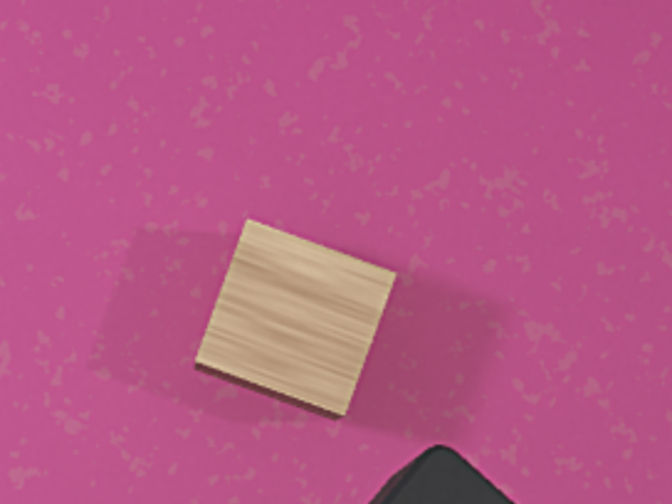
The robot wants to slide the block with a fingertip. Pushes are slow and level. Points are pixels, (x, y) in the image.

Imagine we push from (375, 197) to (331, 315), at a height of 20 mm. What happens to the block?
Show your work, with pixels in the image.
In the image, it goes mostly down.
The center of mass is at (292, 322).
The push's line passes right of the center of mass.
Pushing down, right of the center of mass, turns it clockwise.
Answer: It slides, and turns clockwise by about 25° (seen from above).
